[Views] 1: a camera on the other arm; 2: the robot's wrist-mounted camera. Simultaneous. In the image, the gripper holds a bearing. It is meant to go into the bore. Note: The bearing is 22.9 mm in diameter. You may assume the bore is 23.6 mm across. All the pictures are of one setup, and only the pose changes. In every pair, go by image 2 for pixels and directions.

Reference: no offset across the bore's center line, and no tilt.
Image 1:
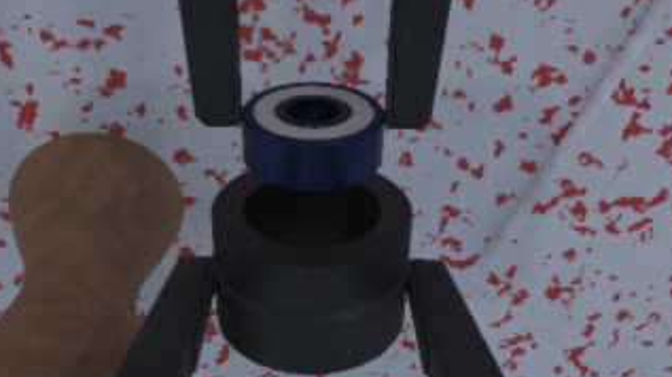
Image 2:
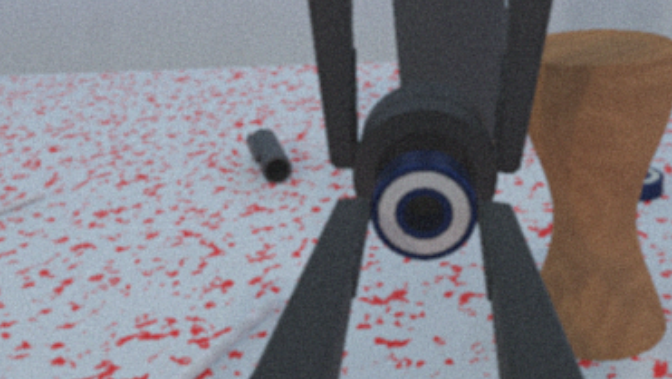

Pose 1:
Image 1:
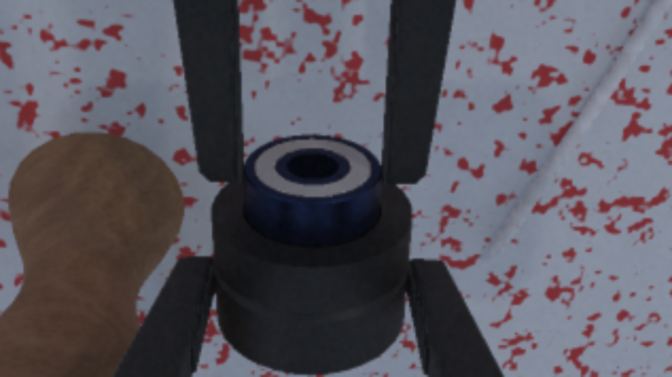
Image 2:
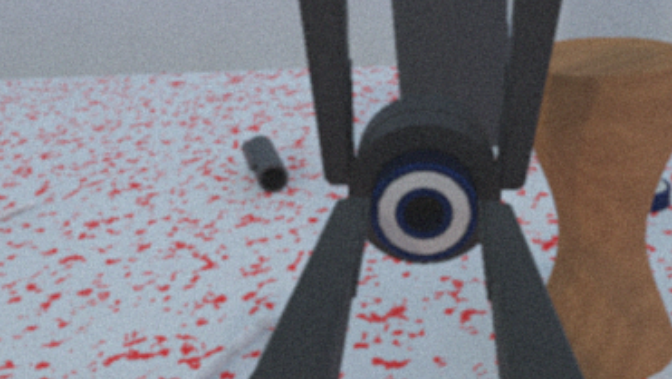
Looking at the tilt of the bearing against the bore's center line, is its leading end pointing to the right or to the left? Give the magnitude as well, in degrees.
0.1° right
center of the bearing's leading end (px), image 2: (424, 198)
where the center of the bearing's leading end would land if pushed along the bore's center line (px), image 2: (424, 197)

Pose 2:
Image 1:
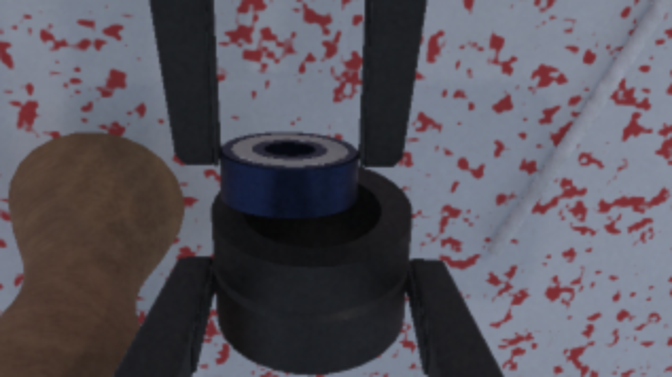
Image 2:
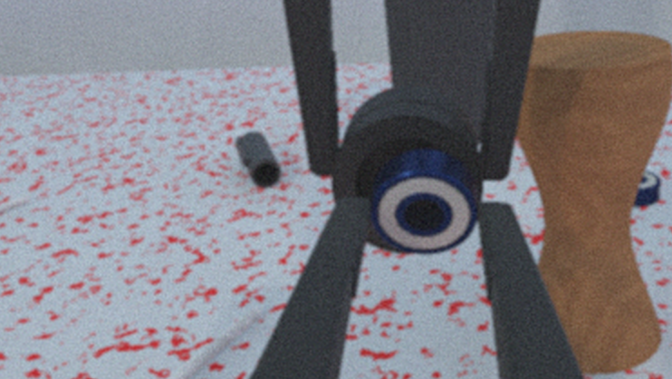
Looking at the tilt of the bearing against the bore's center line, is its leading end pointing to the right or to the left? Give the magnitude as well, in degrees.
0.7° right
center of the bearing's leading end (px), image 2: (425, 192)
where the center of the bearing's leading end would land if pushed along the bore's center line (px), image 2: (425, 187)

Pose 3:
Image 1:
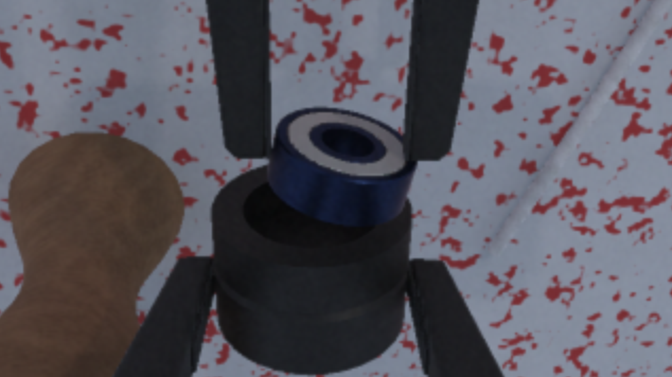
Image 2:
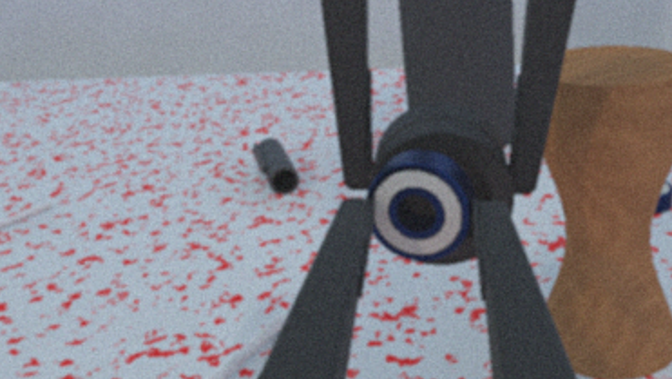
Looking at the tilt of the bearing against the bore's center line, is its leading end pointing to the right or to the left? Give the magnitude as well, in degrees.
11.6° right
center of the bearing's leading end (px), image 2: (424, 198)
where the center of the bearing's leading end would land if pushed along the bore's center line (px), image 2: (424, 185)

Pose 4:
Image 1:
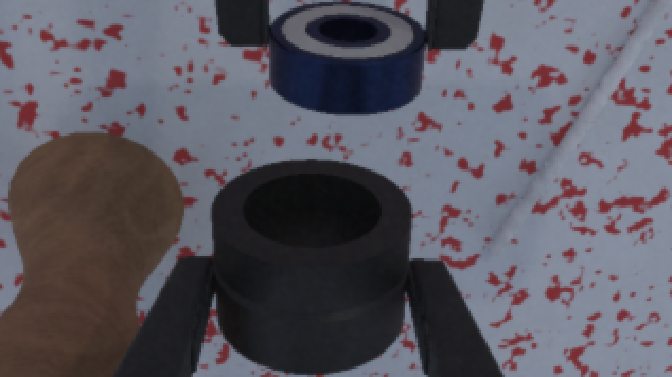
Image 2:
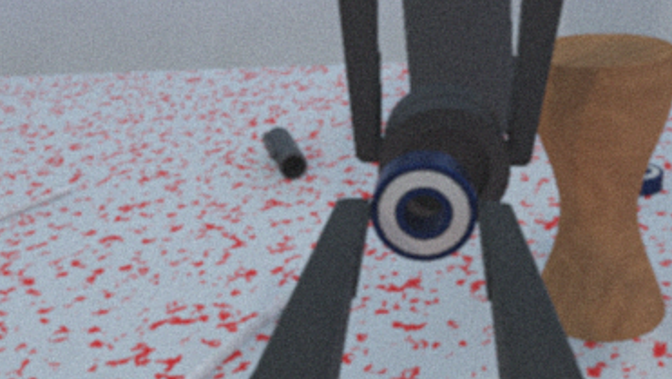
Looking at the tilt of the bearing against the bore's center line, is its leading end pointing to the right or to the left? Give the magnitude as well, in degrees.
0.8° right
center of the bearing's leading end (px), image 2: (425, 198)
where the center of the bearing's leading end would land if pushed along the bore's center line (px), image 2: (426, 154)

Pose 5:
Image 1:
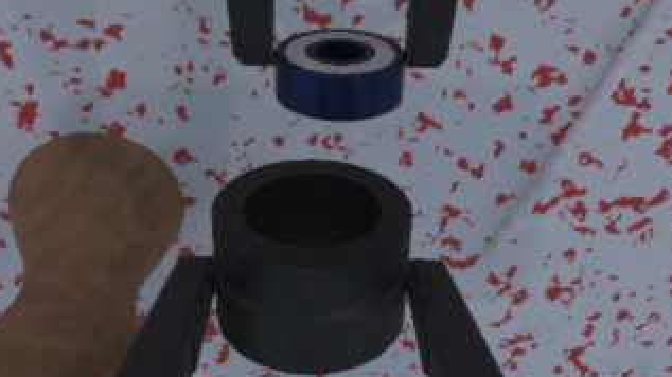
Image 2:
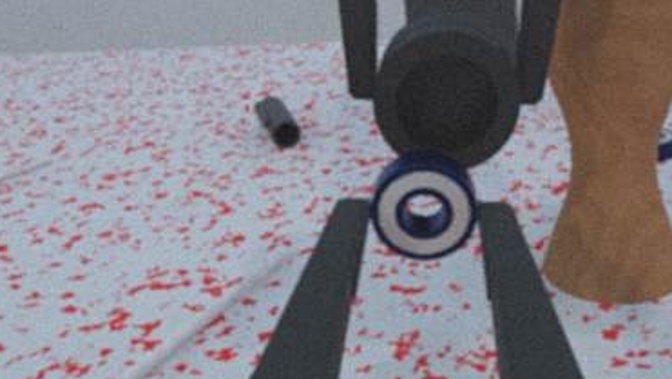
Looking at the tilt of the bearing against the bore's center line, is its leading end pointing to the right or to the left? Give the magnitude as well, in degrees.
0.0°
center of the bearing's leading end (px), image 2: (424, 197)
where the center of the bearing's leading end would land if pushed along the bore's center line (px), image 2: (425, 173)
